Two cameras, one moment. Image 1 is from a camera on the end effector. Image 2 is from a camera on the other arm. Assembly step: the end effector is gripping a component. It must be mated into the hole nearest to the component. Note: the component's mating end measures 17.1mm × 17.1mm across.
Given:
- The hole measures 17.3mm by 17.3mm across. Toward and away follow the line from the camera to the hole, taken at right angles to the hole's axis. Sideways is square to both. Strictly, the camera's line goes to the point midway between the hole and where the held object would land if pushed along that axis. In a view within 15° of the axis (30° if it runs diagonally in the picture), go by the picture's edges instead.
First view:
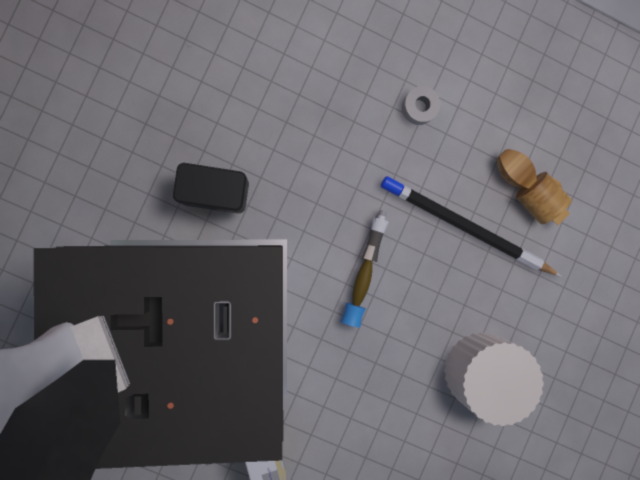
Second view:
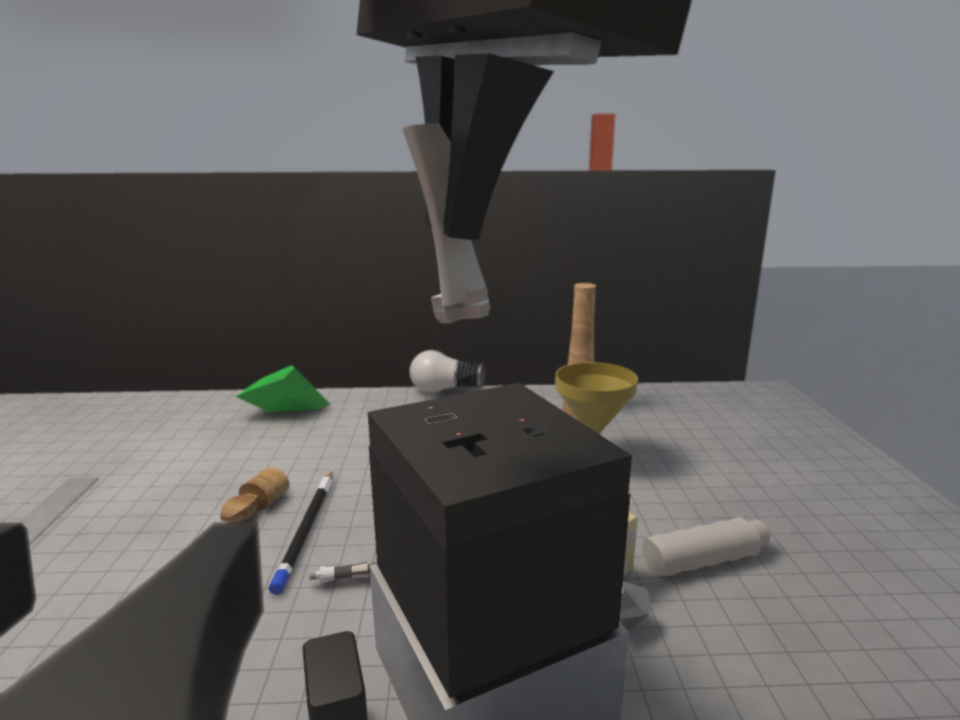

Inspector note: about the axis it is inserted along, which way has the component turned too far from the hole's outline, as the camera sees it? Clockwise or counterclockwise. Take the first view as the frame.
counterclockwise

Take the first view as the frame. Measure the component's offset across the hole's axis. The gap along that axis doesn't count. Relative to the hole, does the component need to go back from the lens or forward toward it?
Back from the lens, 1.6 mm.

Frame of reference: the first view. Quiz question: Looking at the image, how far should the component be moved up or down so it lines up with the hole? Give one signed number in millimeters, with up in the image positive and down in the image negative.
+2.3 mm

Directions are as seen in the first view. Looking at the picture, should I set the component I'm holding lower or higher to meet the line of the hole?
higher

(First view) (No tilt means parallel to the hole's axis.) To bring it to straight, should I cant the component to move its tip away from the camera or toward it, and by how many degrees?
Tip toward the camera, 13°

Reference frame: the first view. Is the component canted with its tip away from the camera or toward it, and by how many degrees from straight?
Tip away from the camera, 13°

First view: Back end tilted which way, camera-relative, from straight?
Toward the camera.
